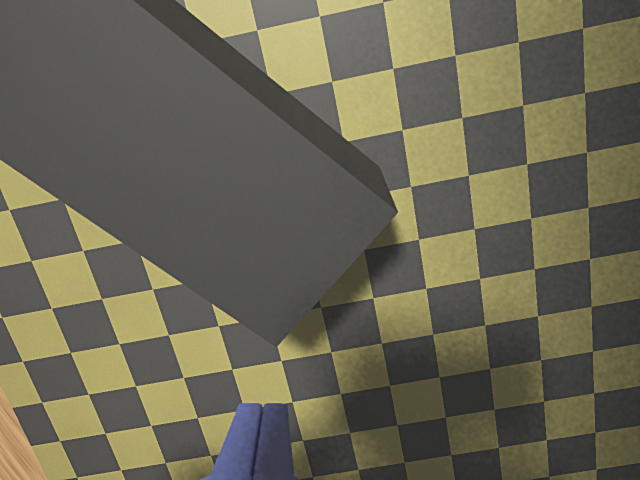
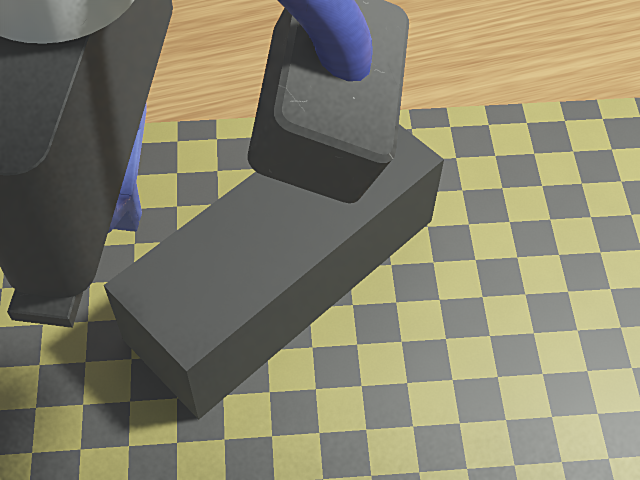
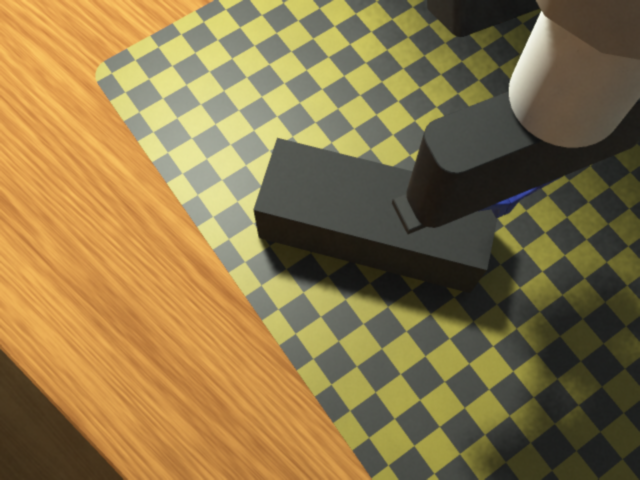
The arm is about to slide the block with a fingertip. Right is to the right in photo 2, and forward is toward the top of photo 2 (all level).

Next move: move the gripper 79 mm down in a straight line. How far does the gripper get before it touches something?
About 57 mm
